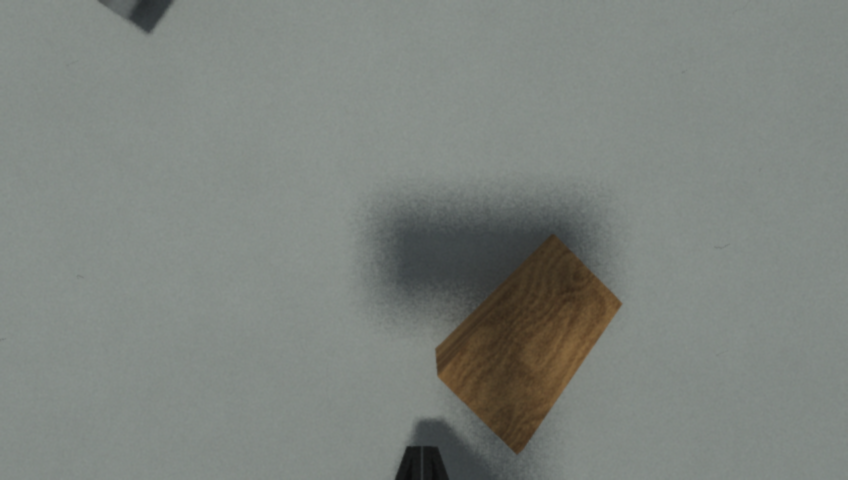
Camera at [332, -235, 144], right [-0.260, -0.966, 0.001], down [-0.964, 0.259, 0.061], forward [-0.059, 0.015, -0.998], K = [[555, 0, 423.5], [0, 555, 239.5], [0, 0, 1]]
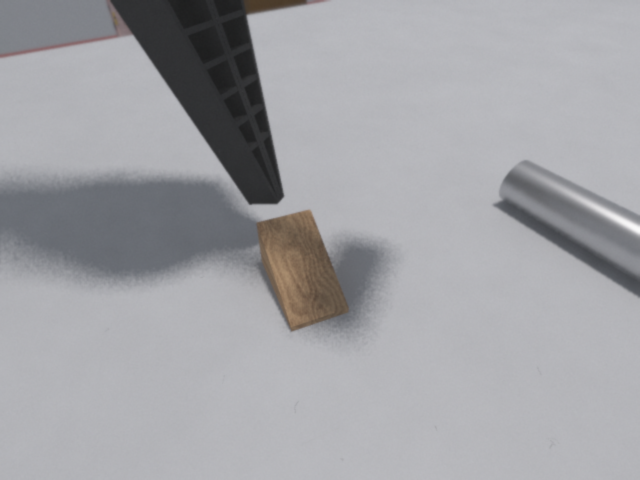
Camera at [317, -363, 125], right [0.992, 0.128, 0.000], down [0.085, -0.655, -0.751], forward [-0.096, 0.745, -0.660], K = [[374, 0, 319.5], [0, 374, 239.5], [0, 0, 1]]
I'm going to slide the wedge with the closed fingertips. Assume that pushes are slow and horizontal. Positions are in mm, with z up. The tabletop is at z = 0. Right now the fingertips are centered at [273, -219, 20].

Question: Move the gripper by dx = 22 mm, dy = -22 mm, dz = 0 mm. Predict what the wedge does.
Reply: It slides, and turns clockwise by about 30° (seen from above).

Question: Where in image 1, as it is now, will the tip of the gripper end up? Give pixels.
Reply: [491, 362]

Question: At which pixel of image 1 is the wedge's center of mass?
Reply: [516, 348]

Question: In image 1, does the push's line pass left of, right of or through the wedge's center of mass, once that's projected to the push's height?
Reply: Left of it
